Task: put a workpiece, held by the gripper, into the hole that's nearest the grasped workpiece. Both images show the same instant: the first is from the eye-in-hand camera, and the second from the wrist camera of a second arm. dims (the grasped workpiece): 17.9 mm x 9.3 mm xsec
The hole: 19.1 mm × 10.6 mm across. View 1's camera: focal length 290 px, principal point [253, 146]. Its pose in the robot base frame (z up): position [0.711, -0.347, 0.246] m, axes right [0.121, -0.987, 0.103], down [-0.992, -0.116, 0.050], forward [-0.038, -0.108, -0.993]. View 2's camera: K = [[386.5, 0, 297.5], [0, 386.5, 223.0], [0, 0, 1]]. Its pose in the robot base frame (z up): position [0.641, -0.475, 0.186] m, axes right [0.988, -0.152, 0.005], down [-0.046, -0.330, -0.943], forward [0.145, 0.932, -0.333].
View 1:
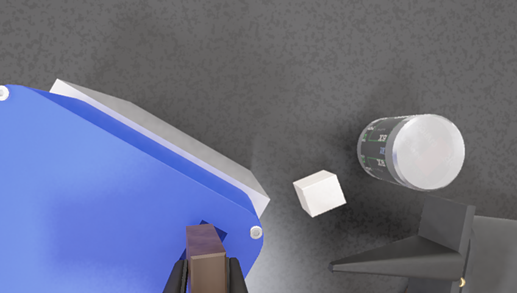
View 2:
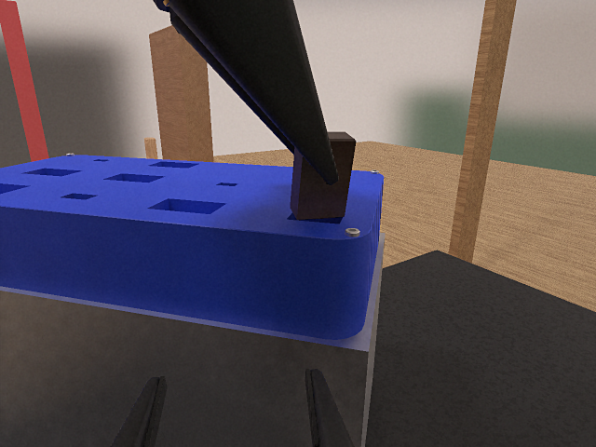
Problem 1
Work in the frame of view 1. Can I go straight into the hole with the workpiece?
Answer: No. Tilt the workpiece's rear end 9° left and 4° away from the camera, pivoting on its tip. Roll it 31° clockwise, as seen from its rear end. Move the workpiece 0.8 mm right. Then guide it straight in.
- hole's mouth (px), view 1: [201, 249]
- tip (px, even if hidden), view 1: [199, 249]
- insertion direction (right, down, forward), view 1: [-0.10, -0.05, 0.99]
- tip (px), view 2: [316, 213]
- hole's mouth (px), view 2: [315, 217]
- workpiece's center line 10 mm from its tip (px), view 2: [319, 188]
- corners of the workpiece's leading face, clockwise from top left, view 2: [291, 209], [334, 207], [342, 217], [297, 220]
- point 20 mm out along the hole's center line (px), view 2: [316, 162]
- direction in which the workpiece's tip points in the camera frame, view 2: [-0.08, 0.88, 0.47]
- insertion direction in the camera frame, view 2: [-0.01, 0.94, 0.33]
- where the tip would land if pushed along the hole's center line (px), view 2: [316, 216]
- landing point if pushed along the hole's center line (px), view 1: [199, 247]
